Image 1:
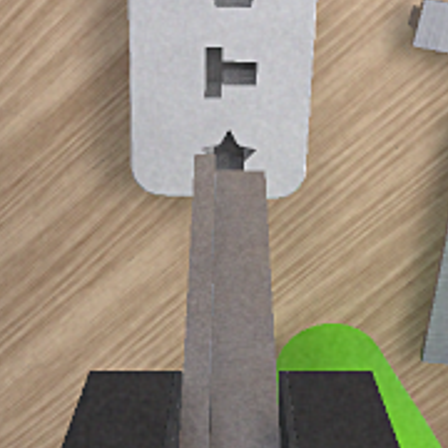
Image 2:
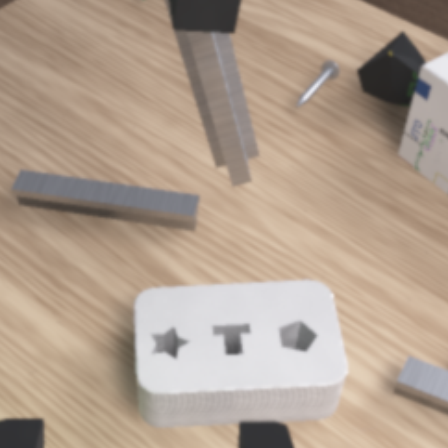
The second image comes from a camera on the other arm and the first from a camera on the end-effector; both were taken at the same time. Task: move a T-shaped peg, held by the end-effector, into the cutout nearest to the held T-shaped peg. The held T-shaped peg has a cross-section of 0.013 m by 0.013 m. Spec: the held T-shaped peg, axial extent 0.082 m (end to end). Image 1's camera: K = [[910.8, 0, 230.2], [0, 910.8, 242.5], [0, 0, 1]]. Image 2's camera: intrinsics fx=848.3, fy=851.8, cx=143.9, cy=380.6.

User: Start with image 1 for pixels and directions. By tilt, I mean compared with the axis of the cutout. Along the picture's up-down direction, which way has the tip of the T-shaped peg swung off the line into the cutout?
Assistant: Upward
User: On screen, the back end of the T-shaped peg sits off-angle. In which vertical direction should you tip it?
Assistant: Up
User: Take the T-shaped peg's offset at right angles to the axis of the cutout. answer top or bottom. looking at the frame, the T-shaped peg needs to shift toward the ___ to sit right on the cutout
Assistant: top
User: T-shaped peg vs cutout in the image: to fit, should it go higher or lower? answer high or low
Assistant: high
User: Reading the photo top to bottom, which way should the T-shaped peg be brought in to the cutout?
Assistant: Toward the top
